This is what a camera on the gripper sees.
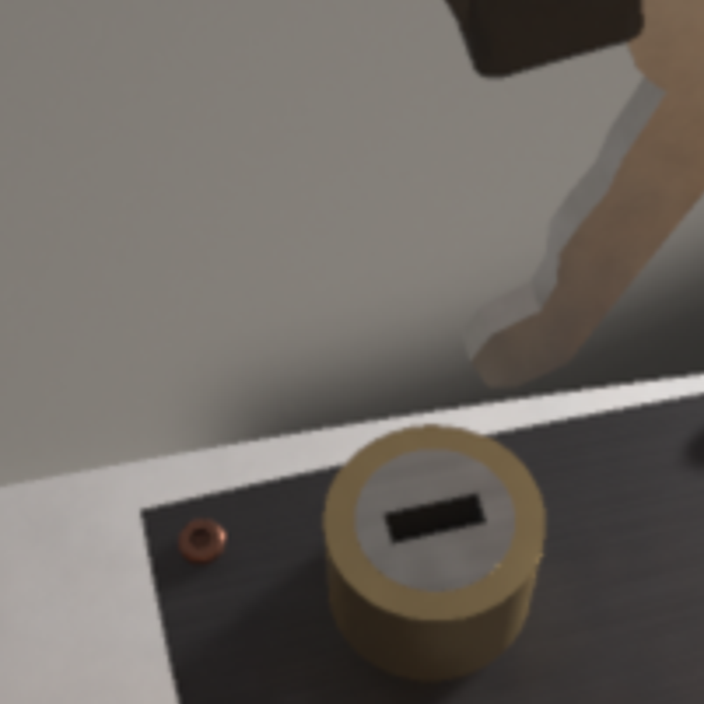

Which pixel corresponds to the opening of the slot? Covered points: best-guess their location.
(435, 518)
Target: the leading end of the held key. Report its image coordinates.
(497, 371)
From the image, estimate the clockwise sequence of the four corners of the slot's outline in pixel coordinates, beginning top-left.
(382, 513), (477, 492), (487, 523), (391, 545)
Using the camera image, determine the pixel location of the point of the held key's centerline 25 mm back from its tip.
(668, 142)
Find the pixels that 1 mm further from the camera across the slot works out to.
10.0
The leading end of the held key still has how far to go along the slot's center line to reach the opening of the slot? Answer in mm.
21.1 mm
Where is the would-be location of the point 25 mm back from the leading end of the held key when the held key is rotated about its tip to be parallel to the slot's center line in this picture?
(540, 130)
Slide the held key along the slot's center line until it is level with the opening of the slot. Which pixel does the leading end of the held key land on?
(476, 511)
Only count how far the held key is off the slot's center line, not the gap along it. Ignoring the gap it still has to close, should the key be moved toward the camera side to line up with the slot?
Yes
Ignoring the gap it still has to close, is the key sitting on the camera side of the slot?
No
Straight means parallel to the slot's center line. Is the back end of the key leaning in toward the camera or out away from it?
away
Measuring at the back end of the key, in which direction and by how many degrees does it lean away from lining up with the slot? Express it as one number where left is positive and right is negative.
-18.7°
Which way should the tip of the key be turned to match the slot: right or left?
Right
